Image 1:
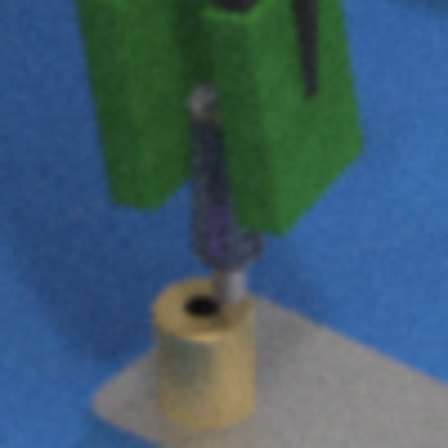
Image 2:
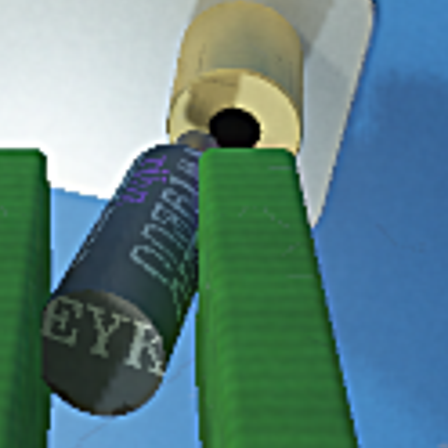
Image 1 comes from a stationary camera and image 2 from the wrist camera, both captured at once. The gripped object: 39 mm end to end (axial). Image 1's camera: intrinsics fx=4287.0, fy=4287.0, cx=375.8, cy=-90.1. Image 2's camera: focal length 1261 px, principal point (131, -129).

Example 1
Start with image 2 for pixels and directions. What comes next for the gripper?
Tilt the gripped object's rear end 8 deg to the right and 8 deg away from the viewer, pivoting on its tip. Move the gripped object 3.7 mm to the right and 1.3 mm toward the viewer. Then slide it straight in.

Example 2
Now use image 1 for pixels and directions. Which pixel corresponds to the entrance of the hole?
(202, 306)

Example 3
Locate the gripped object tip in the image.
(227, 293)

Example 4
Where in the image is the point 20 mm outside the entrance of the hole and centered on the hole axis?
(197, 194)

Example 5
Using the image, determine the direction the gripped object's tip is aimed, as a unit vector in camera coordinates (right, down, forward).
[-0.02, 0.73, 0.68]

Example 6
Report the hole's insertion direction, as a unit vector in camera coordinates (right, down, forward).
[0.01, 0.85, 0.53]

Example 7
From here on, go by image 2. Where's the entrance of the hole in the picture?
(234, 130)

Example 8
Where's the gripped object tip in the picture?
(196, 151)

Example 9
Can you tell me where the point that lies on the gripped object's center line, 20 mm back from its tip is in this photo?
(154, 238)

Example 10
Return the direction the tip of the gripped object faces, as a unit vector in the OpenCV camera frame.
[0.24, -0.18, 0.95]

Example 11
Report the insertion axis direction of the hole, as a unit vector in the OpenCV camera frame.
[0.12, -0.34, 0.93]

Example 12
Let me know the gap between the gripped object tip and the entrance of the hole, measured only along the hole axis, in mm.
3.1

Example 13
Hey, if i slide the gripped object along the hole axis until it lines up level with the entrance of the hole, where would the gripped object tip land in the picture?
(198, 136)

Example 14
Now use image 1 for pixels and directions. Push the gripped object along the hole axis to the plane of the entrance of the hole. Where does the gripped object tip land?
(228, 310)

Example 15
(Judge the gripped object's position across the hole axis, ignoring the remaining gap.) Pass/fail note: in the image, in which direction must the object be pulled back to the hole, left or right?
Left

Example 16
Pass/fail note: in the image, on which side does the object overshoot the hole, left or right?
Right

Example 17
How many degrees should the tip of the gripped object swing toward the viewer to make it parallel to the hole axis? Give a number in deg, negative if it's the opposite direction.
11

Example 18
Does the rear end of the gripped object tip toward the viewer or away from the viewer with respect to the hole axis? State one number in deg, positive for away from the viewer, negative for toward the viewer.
-11
